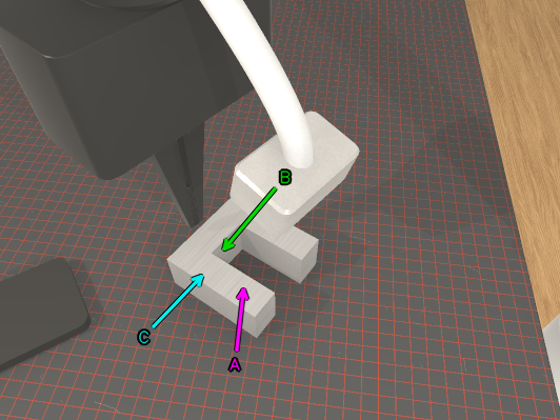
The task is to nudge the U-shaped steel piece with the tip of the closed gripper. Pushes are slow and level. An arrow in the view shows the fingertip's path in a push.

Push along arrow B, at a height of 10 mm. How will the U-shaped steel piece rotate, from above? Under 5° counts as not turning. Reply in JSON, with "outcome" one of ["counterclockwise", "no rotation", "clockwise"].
{"outcome": "counterclockwise"}
